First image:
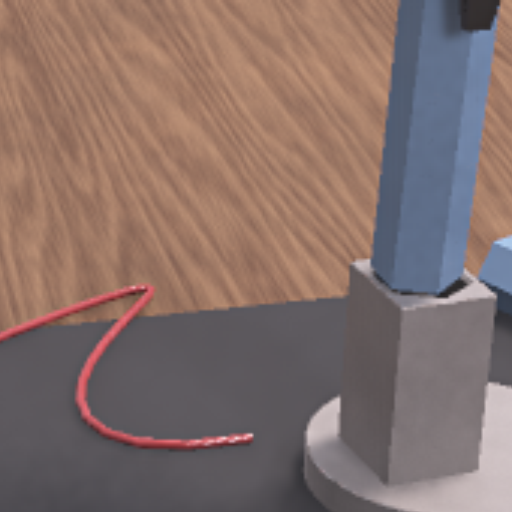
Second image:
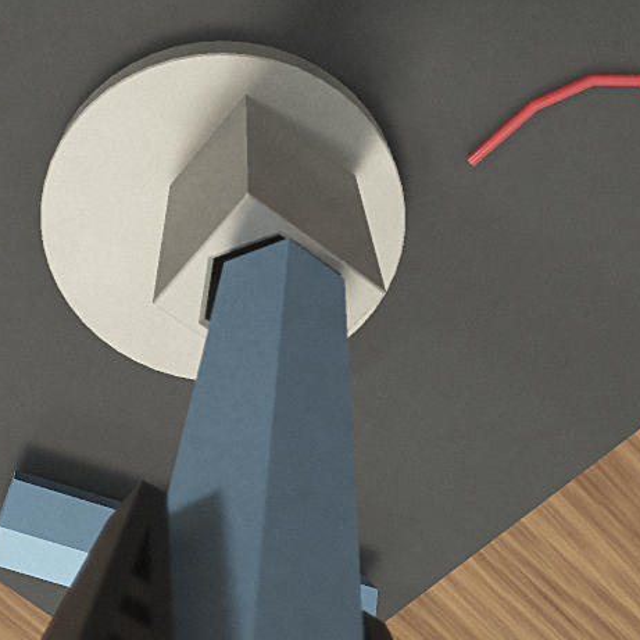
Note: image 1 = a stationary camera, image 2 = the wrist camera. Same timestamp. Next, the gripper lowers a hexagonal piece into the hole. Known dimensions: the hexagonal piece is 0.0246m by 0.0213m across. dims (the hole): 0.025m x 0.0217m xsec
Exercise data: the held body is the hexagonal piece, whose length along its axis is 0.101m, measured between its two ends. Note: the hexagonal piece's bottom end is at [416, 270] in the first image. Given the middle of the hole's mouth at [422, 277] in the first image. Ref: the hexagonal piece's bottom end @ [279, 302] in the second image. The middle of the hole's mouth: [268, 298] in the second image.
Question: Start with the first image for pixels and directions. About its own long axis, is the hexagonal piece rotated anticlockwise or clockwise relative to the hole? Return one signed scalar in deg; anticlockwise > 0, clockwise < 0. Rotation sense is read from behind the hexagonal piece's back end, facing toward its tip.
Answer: 2
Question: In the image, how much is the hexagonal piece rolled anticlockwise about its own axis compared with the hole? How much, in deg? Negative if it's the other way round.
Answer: 2
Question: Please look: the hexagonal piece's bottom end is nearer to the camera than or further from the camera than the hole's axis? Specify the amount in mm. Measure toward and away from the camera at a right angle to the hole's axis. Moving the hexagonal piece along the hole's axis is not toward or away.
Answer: 0.5 mm further
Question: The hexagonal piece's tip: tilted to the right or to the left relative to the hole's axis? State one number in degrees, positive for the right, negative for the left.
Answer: -2
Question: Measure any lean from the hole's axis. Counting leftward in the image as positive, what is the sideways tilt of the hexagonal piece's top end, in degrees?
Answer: -2°
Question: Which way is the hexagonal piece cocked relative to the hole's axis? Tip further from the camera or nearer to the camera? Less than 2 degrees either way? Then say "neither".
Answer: Further
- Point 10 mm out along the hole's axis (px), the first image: [426, 242]
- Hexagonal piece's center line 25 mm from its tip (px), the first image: [426, 186]
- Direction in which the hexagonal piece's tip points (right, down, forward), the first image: [-0.06, 0.74, 0.67]
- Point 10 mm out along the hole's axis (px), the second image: [270, 328]
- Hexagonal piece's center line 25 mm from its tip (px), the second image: [273, 369]
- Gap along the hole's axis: 1.7 mm
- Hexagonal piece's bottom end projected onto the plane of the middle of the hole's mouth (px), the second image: [279, 297]
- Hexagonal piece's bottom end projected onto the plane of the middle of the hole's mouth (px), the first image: [416, 276]
